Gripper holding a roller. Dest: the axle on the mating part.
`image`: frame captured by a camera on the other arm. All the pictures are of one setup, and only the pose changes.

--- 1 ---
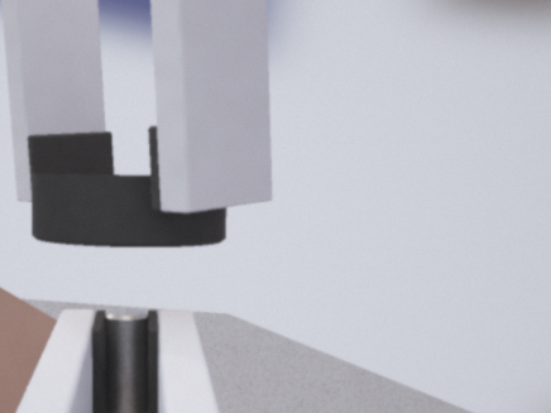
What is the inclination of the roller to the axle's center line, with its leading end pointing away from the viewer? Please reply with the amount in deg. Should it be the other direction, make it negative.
-1
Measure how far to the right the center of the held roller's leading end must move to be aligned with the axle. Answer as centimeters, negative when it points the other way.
-0.05
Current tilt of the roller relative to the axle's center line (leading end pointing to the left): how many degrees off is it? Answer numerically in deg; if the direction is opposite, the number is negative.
1
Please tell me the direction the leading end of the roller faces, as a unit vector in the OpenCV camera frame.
[-0.02, 1.00, 0.08]

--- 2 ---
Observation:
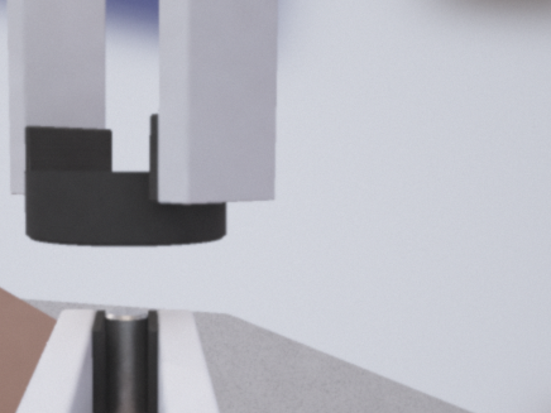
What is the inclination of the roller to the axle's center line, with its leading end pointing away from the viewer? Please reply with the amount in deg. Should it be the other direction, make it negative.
0
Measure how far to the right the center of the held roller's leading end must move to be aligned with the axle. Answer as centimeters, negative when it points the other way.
0.00
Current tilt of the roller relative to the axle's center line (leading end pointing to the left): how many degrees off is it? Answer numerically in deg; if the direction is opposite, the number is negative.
0
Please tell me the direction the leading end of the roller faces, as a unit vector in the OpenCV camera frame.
[0.00, 1.00, 0.10]

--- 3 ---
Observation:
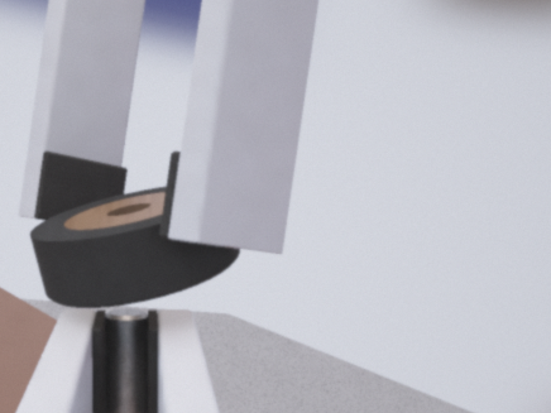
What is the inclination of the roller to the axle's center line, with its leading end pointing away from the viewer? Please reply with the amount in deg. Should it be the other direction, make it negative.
8
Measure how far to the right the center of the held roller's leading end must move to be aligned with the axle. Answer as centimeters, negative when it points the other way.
-0.34
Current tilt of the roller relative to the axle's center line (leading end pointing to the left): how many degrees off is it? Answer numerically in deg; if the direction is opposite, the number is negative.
-13
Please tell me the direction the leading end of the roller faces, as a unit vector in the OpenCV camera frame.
[0.22, 0.95, 0.22]

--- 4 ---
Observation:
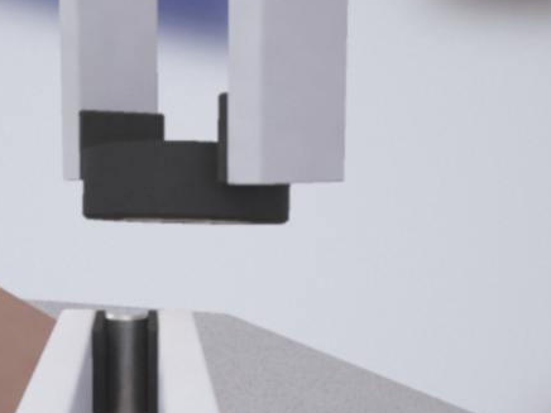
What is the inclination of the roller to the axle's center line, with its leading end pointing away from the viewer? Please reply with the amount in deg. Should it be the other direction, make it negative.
-6
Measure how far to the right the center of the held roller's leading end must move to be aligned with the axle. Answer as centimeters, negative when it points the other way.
-1.15
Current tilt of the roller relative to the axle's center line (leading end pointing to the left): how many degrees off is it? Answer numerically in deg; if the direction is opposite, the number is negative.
1
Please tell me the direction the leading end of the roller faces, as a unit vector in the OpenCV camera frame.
[-0.03, 1.00, 0.00]

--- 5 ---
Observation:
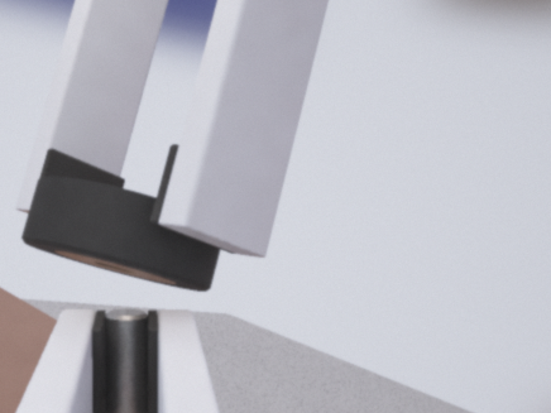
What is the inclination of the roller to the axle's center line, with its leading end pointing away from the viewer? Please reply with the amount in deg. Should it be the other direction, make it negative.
-11
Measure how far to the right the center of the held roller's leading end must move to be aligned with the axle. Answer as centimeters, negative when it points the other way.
0.23
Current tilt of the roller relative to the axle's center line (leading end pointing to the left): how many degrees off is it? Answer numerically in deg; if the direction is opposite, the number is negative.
15
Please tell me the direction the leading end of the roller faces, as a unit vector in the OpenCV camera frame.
[-0.26, 0.96, -0.11]

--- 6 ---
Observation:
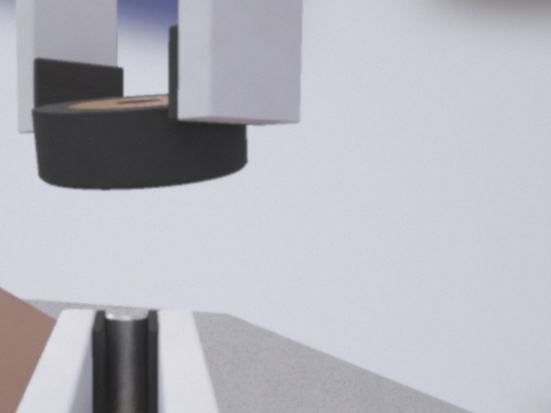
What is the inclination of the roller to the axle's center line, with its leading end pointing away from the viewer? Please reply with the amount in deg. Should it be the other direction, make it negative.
9
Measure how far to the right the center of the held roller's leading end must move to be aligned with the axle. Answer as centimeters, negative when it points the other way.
-0.33
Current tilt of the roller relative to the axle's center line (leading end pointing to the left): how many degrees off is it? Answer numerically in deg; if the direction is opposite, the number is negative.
-4
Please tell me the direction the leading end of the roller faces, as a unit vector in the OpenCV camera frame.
[0.07, 0.97, 0.25]

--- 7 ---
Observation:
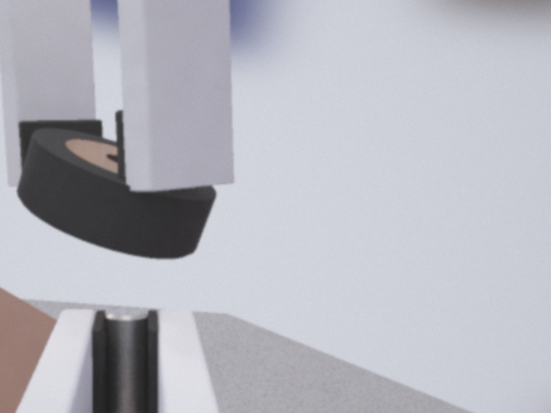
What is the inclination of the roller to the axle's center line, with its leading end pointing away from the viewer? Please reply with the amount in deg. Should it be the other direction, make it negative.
13
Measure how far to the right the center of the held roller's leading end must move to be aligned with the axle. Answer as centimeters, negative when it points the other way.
0.40
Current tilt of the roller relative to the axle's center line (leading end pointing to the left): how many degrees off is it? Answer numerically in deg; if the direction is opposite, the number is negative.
18
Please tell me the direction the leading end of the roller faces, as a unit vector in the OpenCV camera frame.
[-0.32, 0.90, 0.29]

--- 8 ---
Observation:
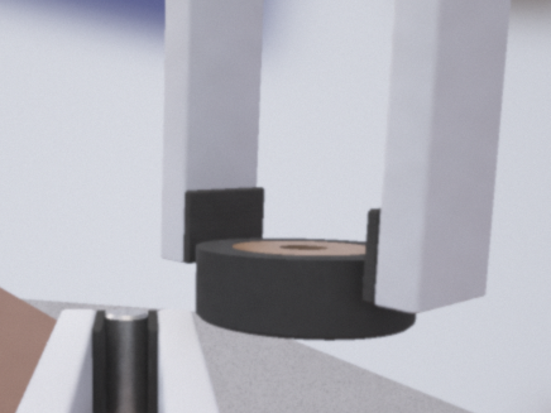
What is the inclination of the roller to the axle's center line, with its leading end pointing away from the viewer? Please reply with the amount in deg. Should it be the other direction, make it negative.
0
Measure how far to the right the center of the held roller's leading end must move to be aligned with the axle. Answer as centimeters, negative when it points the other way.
-3.41
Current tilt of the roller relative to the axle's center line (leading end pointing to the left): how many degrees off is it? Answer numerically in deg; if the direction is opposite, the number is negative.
0
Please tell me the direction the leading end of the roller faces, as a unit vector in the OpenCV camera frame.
[0.00, 1.00, 0.09]
